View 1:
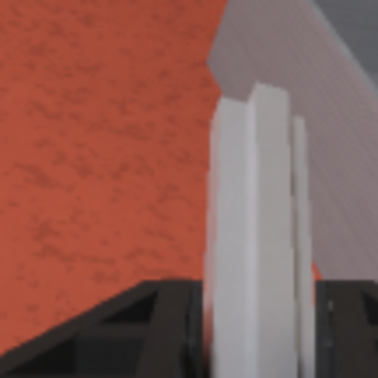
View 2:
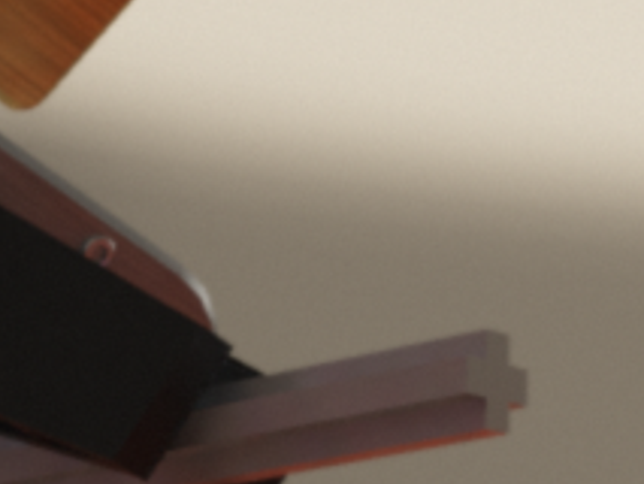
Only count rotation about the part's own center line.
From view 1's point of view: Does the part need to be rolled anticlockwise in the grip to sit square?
Yes
